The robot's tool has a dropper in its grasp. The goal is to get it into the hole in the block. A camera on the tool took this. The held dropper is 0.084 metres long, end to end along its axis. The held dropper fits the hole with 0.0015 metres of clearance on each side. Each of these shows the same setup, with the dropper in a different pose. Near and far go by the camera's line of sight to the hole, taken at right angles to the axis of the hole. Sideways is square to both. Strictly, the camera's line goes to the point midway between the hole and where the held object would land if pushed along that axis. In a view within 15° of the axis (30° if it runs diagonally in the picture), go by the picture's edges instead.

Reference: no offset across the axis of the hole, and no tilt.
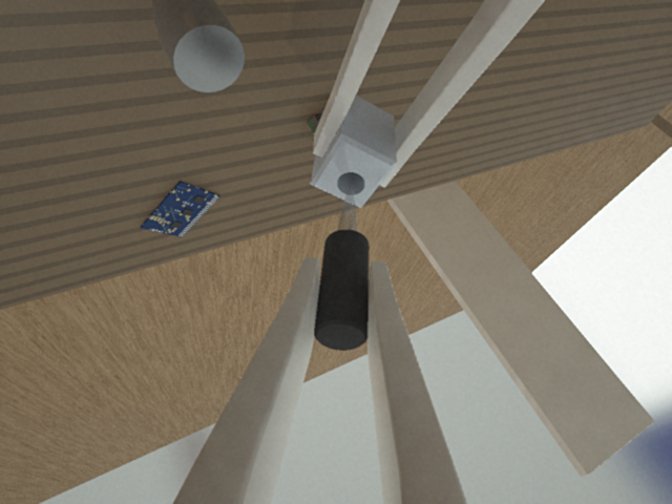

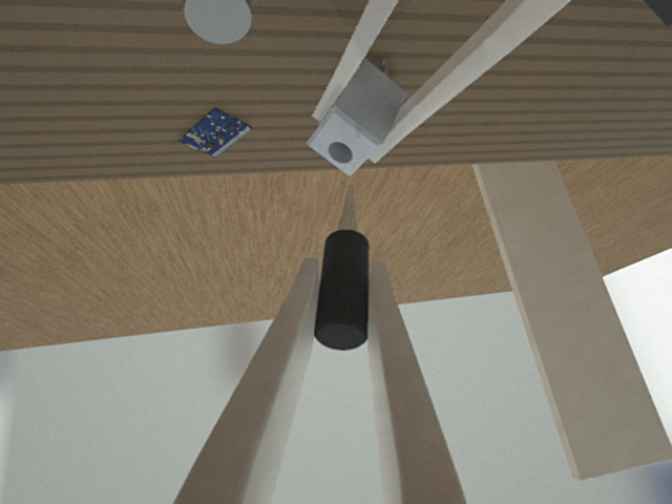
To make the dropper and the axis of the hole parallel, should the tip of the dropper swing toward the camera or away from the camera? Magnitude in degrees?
toward, 15 deg

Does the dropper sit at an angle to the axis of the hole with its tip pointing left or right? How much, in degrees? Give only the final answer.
left, 14 deg

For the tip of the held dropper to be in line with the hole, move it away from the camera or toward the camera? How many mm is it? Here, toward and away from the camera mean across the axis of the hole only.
away, 5.0 mm

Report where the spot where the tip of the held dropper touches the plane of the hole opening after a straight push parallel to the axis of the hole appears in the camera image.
[365, 159]

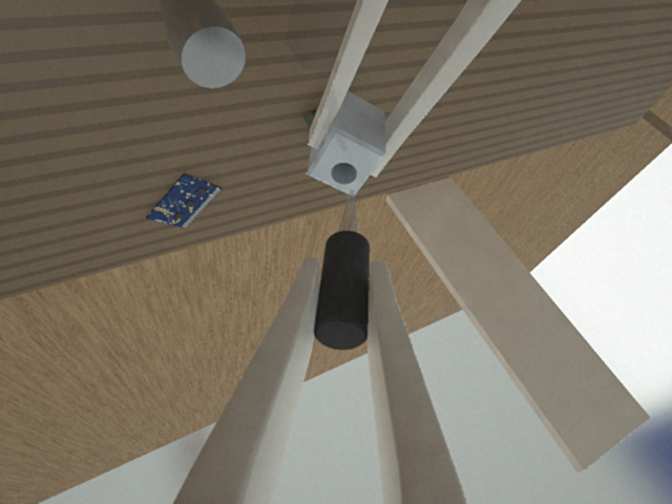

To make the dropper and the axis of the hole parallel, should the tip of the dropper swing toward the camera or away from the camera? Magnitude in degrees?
toward, 2 deg

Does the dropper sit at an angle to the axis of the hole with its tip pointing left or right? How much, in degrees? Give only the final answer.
right, 1 deg

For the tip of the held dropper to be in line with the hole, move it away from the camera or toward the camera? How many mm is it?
away, 3.2 mm

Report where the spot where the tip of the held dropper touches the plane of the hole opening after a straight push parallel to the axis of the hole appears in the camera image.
[353, 169]

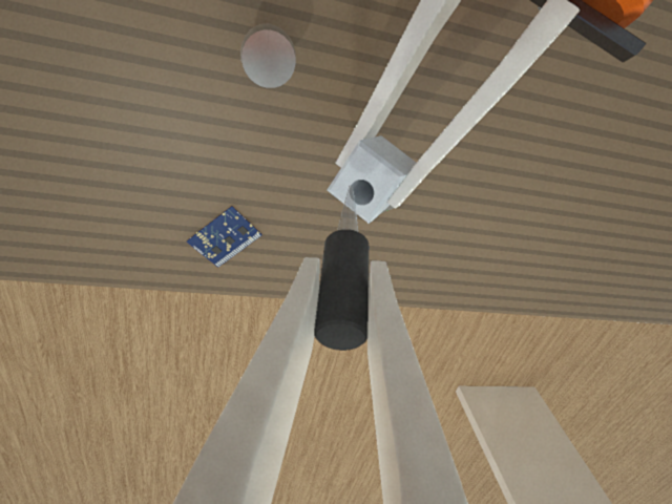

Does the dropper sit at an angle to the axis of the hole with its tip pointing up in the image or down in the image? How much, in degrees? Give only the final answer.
up, 31 deg

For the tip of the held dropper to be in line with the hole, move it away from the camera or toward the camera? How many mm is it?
away, 3.1 mm

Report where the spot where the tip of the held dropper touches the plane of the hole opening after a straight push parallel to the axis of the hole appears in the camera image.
[361, 181]

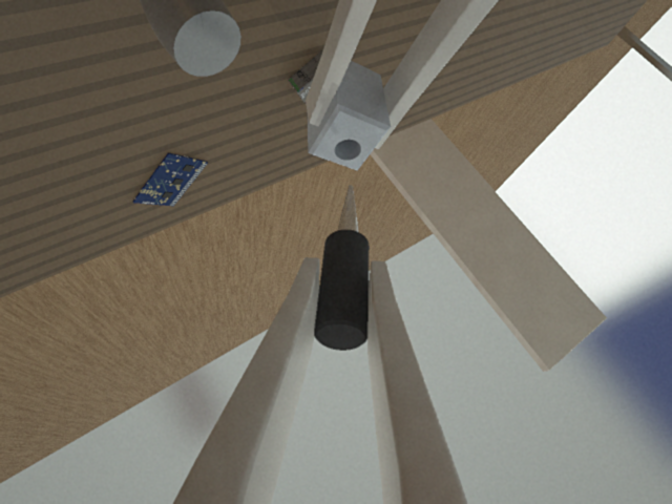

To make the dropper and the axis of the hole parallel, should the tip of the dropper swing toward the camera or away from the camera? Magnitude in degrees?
toward, 10 deg

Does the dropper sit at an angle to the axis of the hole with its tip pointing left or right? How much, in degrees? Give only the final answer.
right, 6 deg

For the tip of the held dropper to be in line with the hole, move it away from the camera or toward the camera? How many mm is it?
toward, 2.8 mm

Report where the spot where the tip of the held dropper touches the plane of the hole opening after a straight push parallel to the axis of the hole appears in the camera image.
[347, 154]

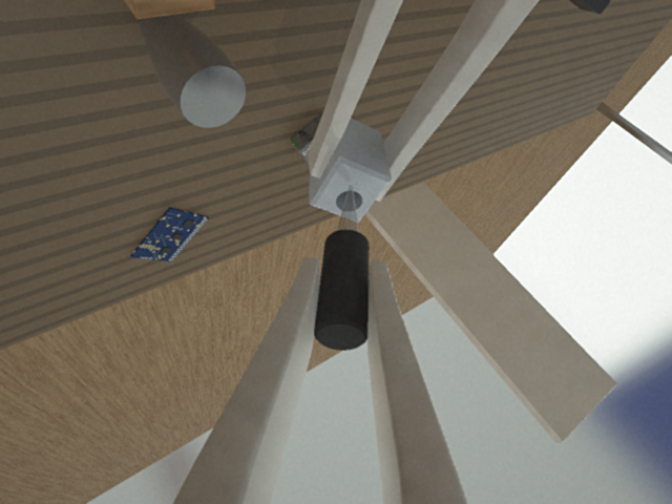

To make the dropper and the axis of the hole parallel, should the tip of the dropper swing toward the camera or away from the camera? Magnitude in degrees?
toward, 1 deg

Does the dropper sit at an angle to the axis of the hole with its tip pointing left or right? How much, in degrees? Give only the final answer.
right, 7 deg

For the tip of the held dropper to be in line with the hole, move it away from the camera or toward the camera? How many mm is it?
away, 11.5 mm

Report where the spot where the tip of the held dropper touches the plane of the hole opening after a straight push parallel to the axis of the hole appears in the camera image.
[350, 183]

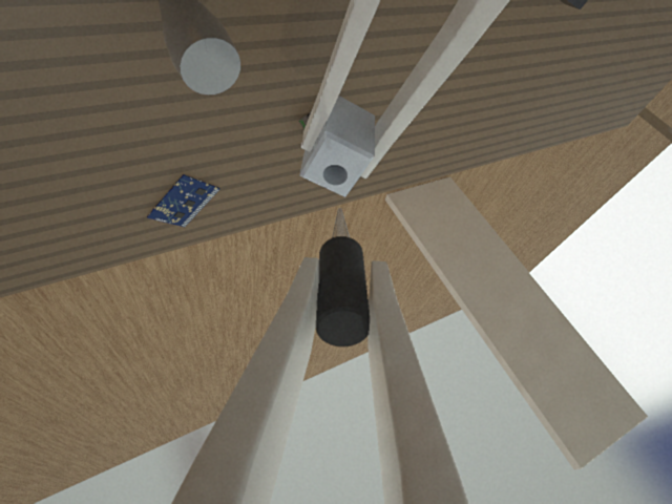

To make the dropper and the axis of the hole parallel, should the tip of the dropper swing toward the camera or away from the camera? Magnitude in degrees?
toward, 13 deg

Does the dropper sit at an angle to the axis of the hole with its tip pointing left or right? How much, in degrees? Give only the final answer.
left, 3 deg

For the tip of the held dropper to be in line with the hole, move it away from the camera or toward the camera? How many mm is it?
toward, 0.5 mm

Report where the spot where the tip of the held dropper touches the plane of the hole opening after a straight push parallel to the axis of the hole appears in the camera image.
[343, 176]

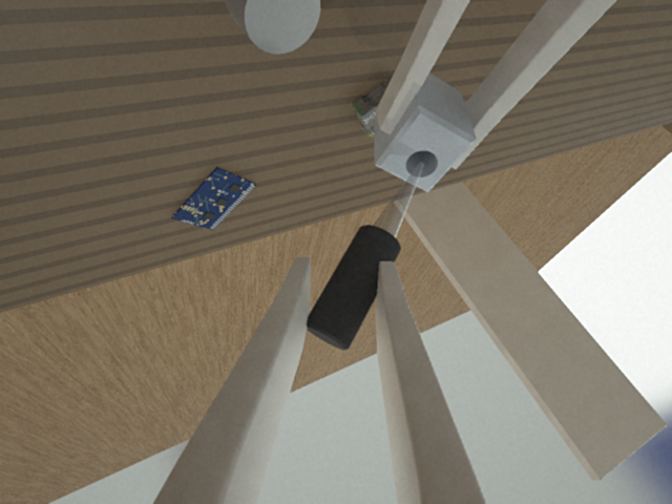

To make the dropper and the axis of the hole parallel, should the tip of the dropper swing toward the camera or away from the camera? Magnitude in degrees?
away, 14 deg

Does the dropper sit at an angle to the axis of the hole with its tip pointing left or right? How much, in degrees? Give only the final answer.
right, 30 deg

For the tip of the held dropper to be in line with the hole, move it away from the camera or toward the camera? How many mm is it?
away, 2.7 mm

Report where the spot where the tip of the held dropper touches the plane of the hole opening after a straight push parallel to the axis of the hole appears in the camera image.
[421, 159]
